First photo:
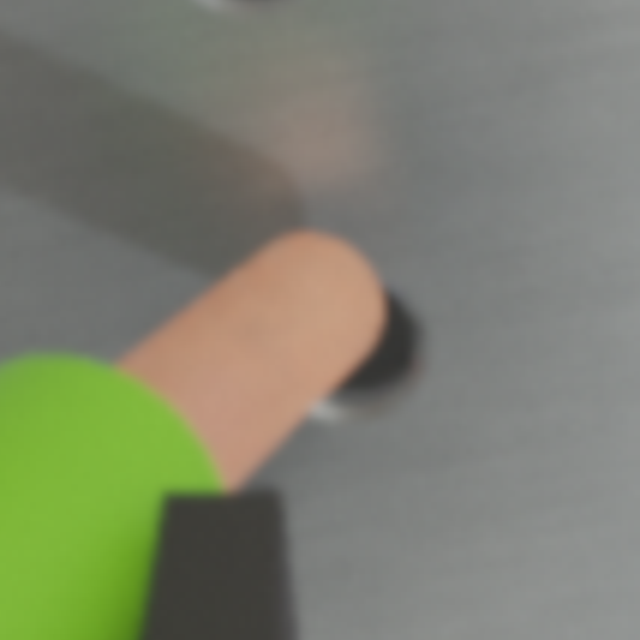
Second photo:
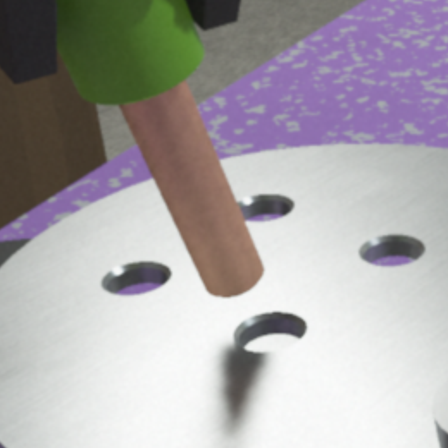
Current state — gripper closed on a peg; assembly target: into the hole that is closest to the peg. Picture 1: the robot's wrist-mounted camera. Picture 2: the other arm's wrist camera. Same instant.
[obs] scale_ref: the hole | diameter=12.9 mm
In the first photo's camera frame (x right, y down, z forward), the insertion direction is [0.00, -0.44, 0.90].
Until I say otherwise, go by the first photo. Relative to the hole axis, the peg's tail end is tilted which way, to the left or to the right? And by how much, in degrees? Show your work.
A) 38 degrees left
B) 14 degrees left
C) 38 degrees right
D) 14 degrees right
Tip at [317, 300]
50 mm back along its center line: [77, 515]
If it were straight, that would be at [252, 532]
The difference has a component of 176.3 px to the left
At about 14.99 px/mm, that's 176.3 / 14.99 = 11.8 mm
Its tail end leans asin(11.8 / 50) = 14° that way, so its tip points to the right
Final answer: B

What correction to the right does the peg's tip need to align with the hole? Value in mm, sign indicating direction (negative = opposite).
+3.7

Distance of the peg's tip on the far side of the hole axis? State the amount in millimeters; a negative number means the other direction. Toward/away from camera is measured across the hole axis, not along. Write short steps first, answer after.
The first photo: tip at [317, 300], hole at [347, 346]
The second photo: tip at [236, 281], hole at [270, 330]
Let g be the gap along the axis, d the offset away from the first photo's camera, and s the offset to the right in the first photo
s ≈ -3.7 mm
In the first photo it looks -3.4 mm out along the axis: 0.33 g + 0.94 d + 0.03 s = -3.4
In the second photo it looks 11.0 mm out along the axis: 0.85 g - 0.51 d + 0.15 s = 11.0
Solving: g = 9.5 mm, d = -6.8 mm
Final answer: -6.8
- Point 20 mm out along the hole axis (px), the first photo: [329, 424]
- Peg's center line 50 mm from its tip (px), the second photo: [142, 71]
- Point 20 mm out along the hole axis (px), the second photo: [259, 245]
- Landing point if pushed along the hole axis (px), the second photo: [242, 320]
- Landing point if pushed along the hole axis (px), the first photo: [326, 269]
